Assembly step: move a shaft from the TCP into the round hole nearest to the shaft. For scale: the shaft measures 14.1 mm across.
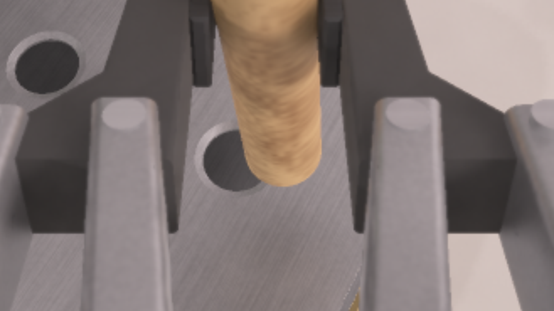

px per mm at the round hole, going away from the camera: 4.3
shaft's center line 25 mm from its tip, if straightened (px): [285, 85]
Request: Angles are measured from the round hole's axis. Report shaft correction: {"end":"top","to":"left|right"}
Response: {"end":"top","to":"right"}
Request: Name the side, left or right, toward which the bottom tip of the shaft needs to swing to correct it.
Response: left
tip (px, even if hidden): [283, 152]
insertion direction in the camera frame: [0.00, 0.58, 0.82]
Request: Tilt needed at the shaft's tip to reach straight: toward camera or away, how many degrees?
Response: Toward, 3.7°
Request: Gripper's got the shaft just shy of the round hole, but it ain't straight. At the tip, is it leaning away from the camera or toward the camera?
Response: Away
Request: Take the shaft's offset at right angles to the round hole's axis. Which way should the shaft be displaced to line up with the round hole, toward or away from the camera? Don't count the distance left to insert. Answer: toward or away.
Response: away
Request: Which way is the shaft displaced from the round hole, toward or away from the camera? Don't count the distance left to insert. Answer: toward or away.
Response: toward
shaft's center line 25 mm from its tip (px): [276, 94]
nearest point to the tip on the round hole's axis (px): [233, 106]
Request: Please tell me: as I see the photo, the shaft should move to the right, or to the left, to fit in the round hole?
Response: To the left
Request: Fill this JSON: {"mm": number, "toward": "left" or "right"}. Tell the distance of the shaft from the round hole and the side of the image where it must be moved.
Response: {"mm": 9, "toward": "left"}
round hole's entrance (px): [236, 157]
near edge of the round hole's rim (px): [236, 189]
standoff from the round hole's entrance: 23 mm
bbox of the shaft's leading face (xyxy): [252, 124, 314, 182]
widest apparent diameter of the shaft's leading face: 62 px
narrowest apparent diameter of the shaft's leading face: 58 px
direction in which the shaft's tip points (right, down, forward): [0.06, 0.52, 0.85]
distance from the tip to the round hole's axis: 14 mm
